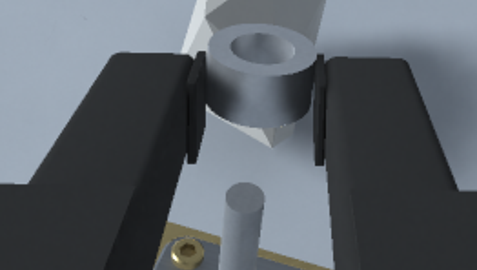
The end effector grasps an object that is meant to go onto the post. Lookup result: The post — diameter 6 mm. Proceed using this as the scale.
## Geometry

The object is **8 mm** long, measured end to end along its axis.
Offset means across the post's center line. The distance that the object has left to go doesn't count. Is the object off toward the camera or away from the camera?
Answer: away from the camera

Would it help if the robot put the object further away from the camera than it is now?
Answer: No

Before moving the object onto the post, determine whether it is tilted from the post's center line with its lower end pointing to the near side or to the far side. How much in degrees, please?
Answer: 14.7° to the near side
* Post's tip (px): (245, 197)
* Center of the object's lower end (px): (257, 100)
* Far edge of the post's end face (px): (246, 182)
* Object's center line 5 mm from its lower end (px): (260, 69)
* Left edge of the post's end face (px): (225, 195)
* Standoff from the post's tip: 20 mm
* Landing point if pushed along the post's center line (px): (246, 193)
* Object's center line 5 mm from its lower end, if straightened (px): (260, 75)
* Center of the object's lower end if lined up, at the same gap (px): (255, 104)
